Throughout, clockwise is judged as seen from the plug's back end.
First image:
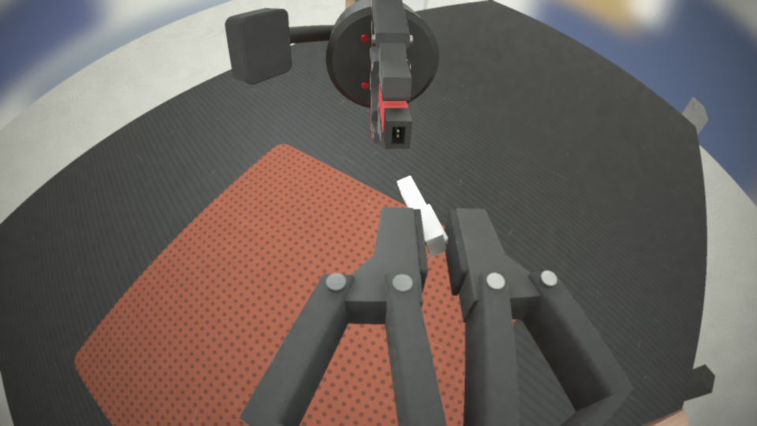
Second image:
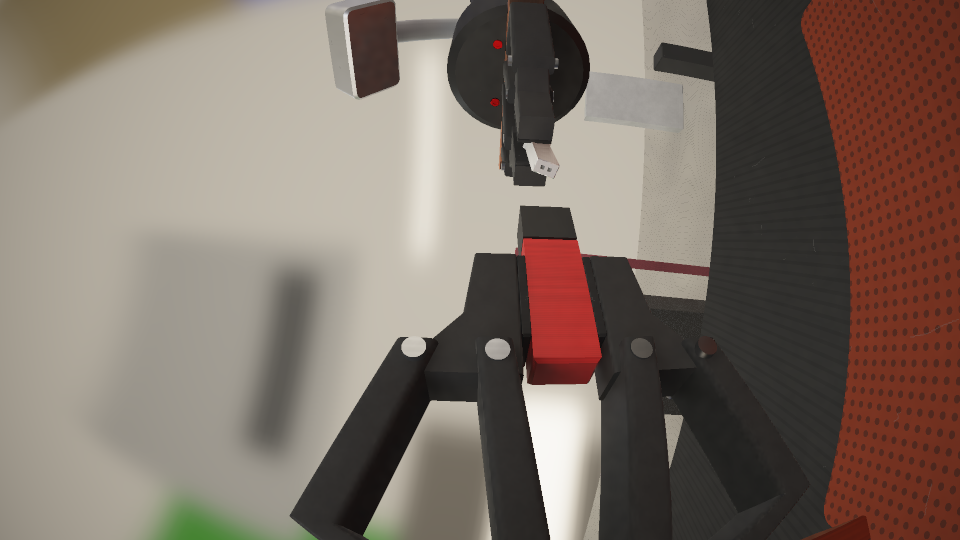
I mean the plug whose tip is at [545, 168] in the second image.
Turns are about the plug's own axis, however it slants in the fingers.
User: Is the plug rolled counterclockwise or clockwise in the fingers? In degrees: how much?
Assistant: 18.2° counterclockwise

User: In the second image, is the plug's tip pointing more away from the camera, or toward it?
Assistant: Toward
